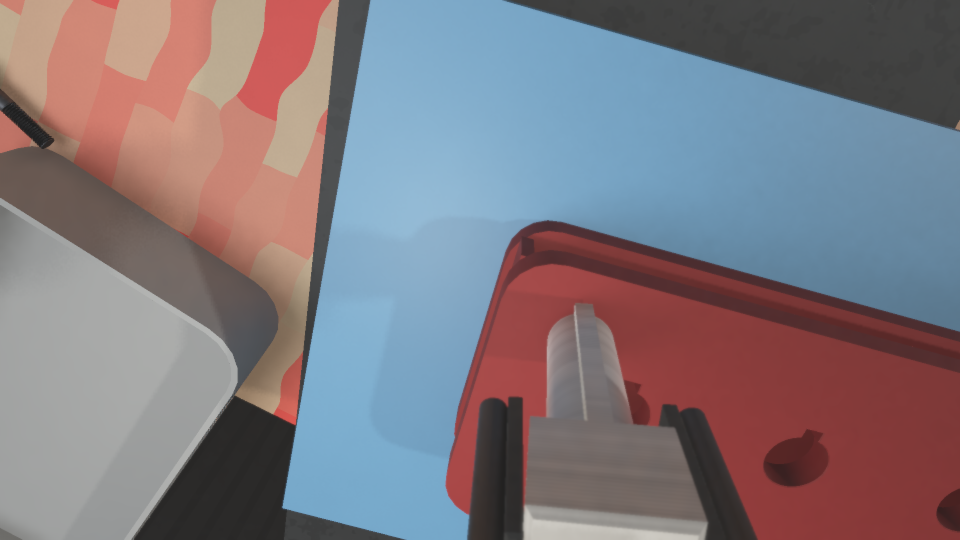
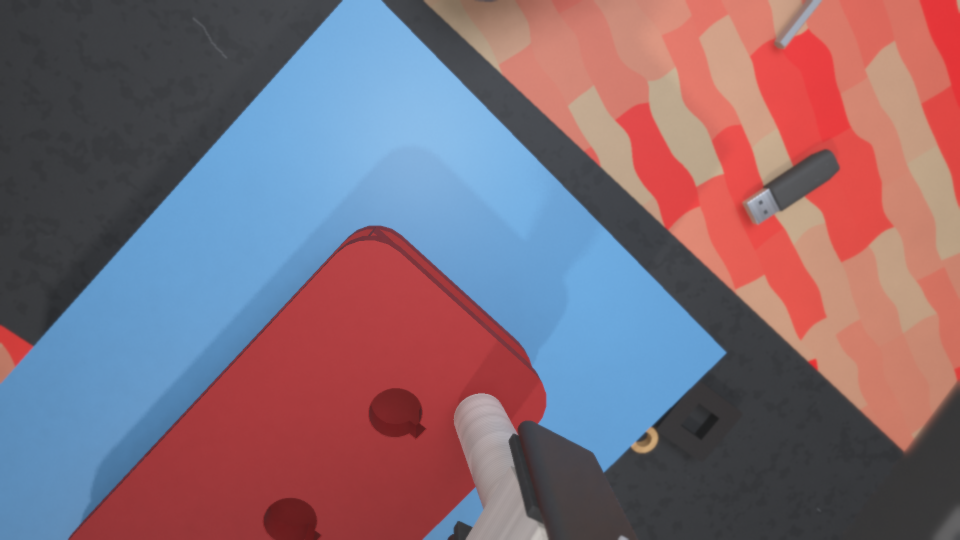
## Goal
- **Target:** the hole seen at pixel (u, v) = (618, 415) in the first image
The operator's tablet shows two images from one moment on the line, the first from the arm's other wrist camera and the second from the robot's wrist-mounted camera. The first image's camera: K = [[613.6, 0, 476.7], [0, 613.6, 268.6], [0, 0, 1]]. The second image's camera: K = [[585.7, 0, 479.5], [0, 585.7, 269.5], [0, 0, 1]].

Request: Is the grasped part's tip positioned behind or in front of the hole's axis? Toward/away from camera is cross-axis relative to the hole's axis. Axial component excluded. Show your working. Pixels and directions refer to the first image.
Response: The first image: tip at (580, 343), hole at (618, 415)
The second image: tip at (479, 417), hole at (395, 413)
Let g be the gap along the axis, d the offset away from the first image's camera, and s the offset to the right in the first image
s ≈ -5.1 mm
In the first image it looks -15.6 mm out along the axis: 0.61 g + 0.79 d + 0.02 s = -15.6
In the second image it looks 22.2 mm across the axis (right is positive): -0.98 d - 0.18 s = 22.2
Solving: g = 2.7 mm, d = -21.7 mm
So: In front
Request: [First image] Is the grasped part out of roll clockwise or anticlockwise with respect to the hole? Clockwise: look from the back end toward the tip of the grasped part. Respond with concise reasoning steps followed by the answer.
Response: Across its tip, its midline runs from (547, 341) to (613, 346)
Matched to the hole, that would run from (549, 334) to (611, 353)
So it's rolled about 14° anticlockwise
So: Anticlockwise
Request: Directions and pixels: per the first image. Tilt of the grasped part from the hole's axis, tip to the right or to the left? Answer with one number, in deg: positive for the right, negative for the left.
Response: 1
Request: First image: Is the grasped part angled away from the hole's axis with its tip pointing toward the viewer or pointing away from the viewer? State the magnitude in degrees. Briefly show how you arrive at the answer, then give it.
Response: If it were straight, the grasped part would be seen about 31° from end-on
It's seen about 25° from end-on
Its back end leans 31 - 25 = 6° toward the viewer, so its tip points away from the viewer
So: Away, 6°
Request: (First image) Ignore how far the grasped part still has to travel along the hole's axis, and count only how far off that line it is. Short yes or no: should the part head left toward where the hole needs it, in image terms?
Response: No
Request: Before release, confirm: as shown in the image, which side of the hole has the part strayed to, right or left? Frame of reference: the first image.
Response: Left
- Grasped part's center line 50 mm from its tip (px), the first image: (597, 504)
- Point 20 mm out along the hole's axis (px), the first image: (632, 479)
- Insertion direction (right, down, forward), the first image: [0.08, -0.40, 0.91]
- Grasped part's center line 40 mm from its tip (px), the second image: (519, 508)
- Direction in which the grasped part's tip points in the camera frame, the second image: [-0.20, -0.22, 0.95]
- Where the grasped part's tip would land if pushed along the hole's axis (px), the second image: (478, 412)
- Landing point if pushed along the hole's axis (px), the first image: (579, 337)
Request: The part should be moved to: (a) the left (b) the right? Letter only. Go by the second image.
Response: a
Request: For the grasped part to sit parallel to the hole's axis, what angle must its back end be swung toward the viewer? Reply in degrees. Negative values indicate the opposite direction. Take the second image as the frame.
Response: 1
